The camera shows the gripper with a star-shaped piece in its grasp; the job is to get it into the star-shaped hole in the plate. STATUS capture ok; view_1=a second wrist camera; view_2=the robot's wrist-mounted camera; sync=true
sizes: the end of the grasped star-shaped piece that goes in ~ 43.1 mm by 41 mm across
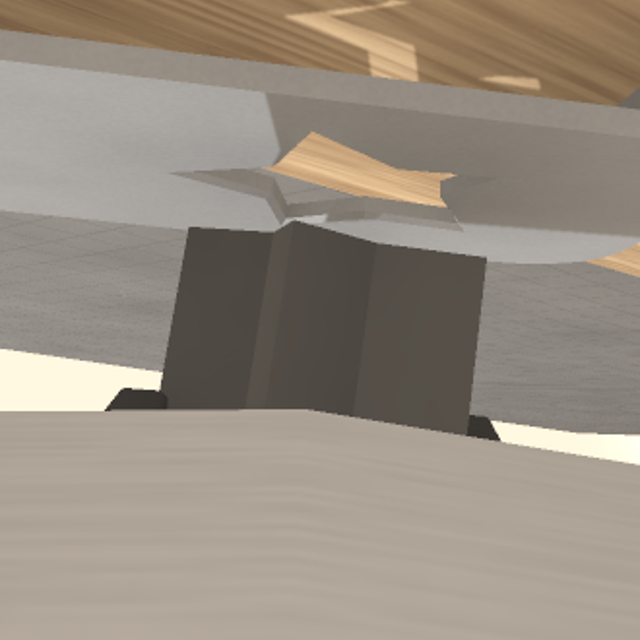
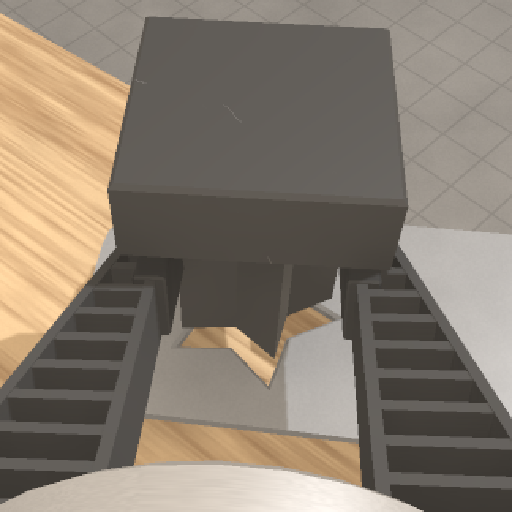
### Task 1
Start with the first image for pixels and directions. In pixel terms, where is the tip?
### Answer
(344, 249)
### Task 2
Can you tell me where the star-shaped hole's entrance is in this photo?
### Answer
(349, 192)
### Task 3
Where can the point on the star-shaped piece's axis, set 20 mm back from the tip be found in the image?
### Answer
(324, 390)
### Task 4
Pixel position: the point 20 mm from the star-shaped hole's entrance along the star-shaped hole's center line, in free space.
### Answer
(338, 329)
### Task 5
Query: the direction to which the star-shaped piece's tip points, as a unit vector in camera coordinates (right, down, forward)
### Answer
[0.14, -0.97, 0.21]
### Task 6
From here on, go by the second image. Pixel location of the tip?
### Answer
(251, 293)
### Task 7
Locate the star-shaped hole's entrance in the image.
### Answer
(252, 309)
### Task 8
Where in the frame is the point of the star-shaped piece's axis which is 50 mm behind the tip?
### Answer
(259, 160)
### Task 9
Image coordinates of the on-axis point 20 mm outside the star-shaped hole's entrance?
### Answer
(250, 270)
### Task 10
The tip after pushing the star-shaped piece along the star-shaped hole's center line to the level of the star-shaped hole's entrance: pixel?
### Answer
(252, 309)
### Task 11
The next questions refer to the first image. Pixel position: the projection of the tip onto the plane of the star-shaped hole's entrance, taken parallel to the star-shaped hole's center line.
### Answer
(349, 192)
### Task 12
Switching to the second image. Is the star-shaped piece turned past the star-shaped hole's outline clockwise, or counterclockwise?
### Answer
counterclockwise
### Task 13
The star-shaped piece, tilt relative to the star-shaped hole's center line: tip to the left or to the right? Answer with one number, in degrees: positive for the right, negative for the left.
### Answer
-4
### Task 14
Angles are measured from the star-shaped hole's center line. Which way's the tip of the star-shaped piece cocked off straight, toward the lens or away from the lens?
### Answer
Toward
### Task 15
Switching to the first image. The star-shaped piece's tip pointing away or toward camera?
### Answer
toward
